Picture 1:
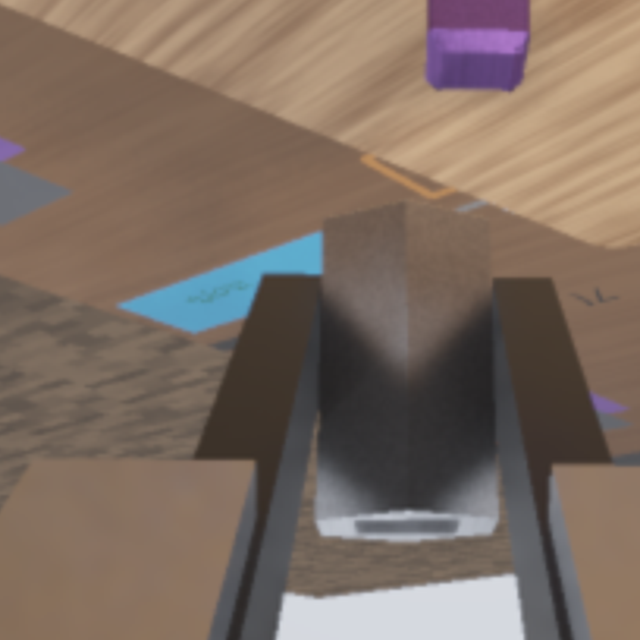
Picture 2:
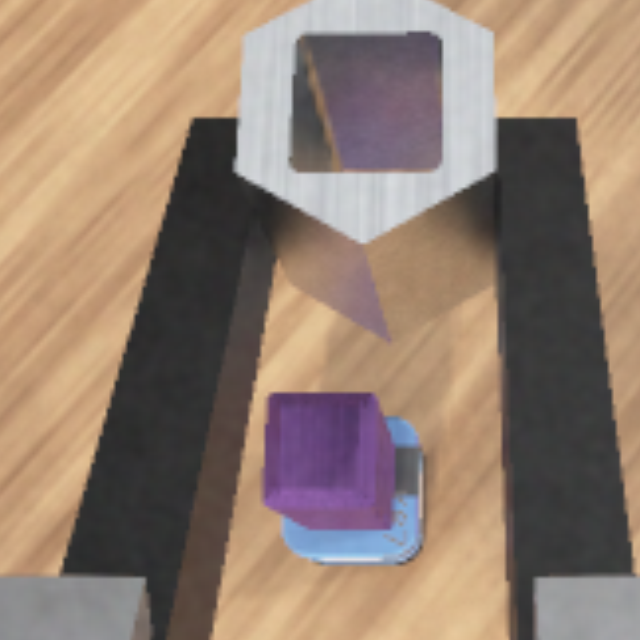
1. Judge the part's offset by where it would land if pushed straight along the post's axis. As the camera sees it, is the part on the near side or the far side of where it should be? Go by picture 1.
the far side
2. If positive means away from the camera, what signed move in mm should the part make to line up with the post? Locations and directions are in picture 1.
-22.0 mm
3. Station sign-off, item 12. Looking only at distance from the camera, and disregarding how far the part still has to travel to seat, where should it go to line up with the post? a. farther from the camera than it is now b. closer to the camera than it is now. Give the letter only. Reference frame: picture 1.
b
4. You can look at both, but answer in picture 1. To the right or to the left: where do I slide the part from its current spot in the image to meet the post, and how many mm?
To the right, 9.1 mm
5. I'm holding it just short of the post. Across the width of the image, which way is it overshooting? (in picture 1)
To the left.
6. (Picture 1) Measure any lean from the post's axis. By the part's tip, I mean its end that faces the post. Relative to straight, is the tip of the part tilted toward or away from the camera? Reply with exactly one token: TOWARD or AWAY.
TOWARD
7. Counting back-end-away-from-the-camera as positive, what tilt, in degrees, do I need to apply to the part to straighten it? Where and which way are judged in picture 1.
-3 degrees
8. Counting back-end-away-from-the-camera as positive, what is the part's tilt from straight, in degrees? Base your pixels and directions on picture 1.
3 degrees
